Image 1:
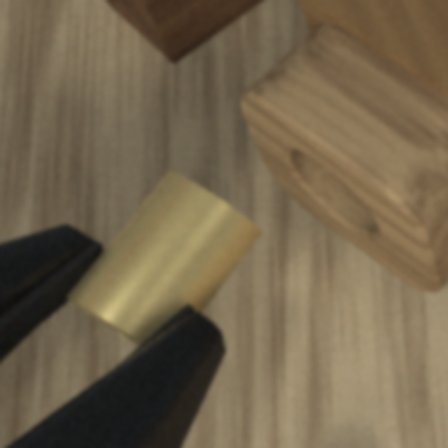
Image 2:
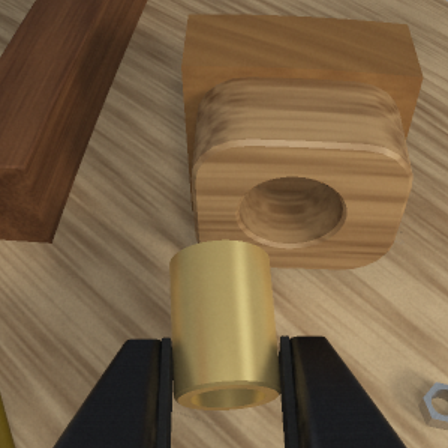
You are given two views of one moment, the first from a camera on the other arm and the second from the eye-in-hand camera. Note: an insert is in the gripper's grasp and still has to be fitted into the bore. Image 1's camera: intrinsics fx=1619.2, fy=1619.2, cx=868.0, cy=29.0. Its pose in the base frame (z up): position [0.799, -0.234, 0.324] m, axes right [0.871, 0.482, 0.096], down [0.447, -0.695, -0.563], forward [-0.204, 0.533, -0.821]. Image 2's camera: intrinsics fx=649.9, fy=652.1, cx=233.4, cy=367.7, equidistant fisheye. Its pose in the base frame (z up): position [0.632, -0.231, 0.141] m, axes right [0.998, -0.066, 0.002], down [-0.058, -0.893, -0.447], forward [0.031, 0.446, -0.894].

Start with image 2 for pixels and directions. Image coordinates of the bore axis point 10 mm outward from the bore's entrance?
(292, 249)
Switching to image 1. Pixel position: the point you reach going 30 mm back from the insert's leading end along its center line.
(115, 330)
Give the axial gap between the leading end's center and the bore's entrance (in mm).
15 mm
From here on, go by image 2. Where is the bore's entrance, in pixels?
(291, 215)
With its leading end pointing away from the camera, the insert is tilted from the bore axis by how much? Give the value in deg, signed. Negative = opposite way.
-10
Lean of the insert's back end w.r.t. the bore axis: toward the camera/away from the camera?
away
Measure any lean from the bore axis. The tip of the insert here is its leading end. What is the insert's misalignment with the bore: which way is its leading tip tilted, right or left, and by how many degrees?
Left, 5 degrees
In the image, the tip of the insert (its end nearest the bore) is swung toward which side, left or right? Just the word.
left
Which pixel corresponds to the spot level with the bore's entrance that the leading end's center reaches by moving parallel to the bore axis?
(221, 210)
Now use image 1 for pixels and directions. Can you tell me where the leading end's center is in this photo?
(215, 202)
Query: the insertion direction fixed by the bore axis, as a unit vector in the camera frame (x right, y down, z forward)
[0.56, -0.65, 0.51]
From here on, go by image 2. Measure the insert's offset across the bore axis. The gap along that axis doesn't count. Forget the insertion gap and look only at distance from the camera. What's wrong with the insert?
Too close to the camera.
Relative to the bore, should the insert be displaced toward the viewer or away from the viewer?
Away from the viewer
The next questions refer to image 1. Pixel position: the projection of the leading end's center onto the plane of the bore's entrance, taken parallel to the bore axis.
(272, 150)
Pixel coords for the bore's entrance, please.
(331, 194)
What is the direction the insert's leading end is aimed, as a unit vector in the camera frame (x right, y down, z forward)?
[0.49, -0.78, 0.39]
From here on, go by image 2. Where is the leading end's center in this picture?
(219, 263)
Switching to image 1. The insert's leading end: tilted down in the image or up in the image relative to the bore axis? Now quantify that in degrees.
up, 9°
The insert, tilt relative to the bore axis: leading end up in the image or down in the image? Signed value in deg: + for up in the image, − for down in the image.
9
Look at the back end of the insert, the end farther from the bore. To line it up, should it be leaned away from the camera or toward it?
Toward it
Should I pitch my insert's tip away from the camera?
Yes.
